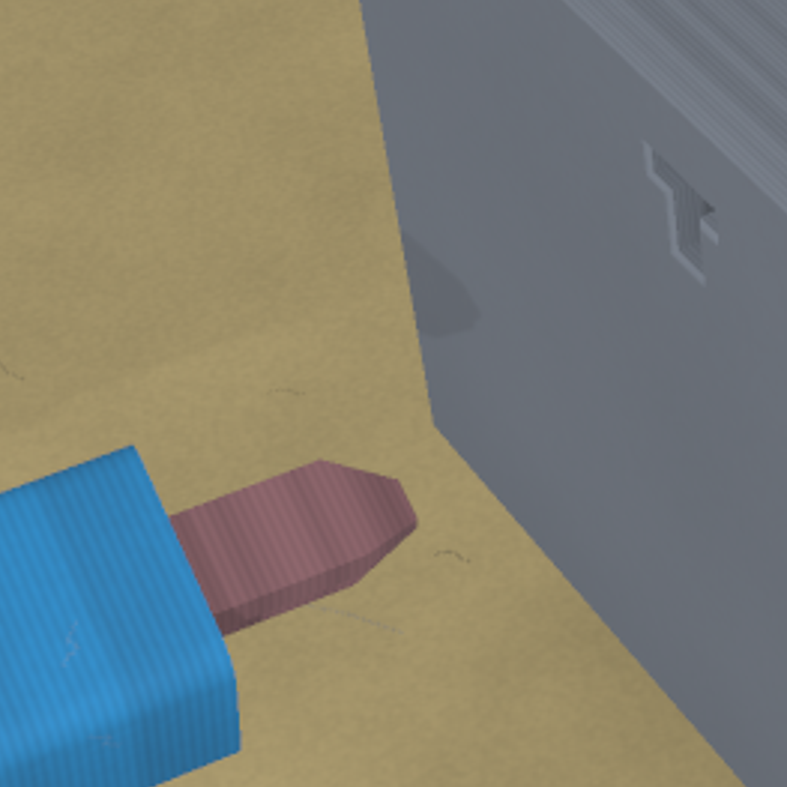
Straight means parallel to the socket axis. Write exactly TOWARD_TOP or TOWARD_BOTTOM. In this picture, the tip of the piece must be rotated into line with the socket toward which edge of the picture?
TOWARD_TOP
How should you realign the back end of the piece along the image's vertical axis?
Tilt it down
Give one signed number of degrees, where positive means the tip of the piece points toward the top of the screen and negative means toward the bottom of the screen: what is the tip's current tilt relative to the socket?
-6
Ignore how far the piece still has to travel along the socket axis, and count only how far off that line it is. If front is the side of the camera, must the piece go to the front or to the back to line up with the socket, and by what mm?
To the front, 8.7 mm.
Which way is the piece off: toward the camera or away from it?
Away from the camera, 8.7 mm.
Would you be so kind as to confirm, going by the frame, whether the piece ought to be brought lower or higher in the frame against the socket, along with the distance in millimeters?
Higher, 8.1 mm
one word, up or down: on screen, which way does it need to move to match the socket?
up
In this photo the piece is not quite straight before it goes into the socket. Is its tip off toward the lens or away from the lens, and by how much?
Toward the lens, 3°
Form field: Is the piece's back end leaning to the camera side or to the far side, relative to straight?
The back end leans 3° to the far side.
